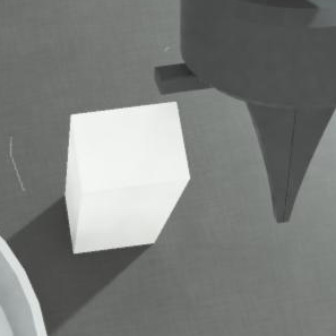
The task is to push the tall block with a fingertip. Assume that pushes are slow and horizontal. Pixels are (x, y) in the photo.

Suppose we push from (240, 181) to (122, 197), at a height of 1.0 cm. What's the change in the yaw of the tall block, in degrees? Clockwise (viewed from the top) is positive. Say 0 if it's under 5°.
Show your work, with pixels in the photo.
In the photo, it goes mostly left.
The center of mass is at (118, 187). Projected to the push's height, it's at (110, 213).
The push's line passes above the center of mass.
Pushing left, above the center of mass, turns it counterclockwise.
Answer: -25
